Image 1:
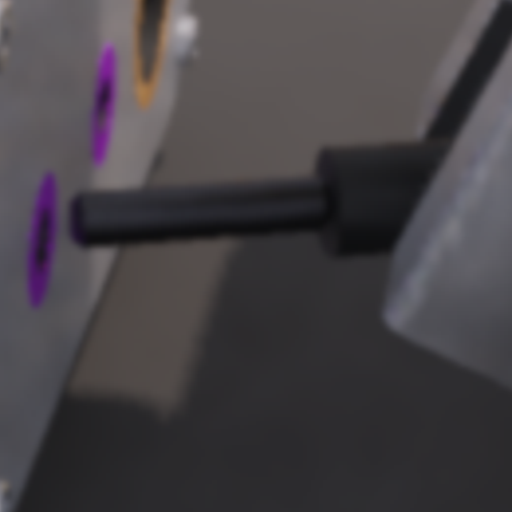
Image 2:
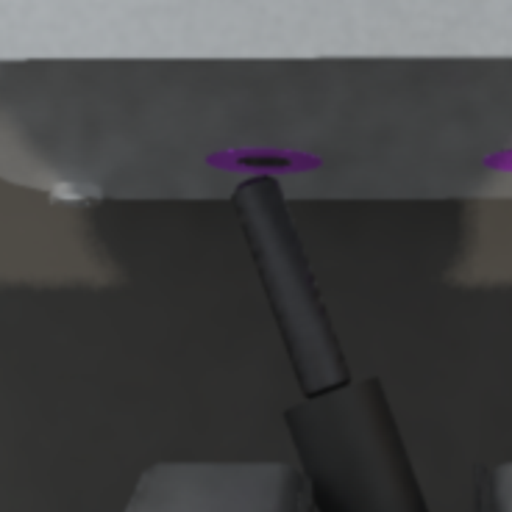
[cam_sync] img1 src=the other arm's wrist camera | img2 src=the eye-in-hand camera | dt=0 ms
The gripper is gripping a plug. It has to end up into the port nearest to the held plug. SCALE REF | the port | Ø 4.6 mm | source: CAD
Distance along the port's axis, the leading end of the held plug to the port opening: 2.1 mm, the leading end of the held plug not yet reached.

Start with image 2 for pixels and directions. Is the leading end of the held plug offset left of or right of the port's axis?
Left
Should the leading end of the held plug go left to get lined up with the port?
No
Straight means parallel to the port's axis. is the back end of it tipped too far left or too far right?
right
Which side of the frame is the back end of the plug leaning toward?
Right
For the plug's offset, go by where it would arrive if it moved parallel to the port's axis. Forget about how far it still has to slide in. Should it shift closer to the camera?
No
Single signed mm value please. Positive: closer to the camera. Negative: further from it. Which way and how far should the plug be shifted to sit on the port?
-1.9
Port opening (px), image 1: [42, 240]
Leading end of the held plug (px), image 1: [71, 221]
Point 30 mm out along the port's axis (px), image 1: [476, 274]
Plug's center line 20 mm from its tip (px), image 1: [354, 200]
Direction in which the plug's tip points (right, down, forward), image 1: [-0.94, 0.03, -0.33]
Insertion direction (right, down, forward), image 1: [-1.00, -0.08, 0.00]
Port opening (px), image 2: [264, 161]
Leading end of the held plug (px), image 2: [252, 181]
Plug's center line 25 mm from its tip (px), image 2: [362, 480]
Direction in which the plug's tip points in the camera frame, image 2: [-0.35, -0.93, 0.13]
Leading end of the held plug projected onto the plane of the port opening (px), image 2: [252, 155]
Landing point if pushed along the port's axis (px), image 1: [40, 218]
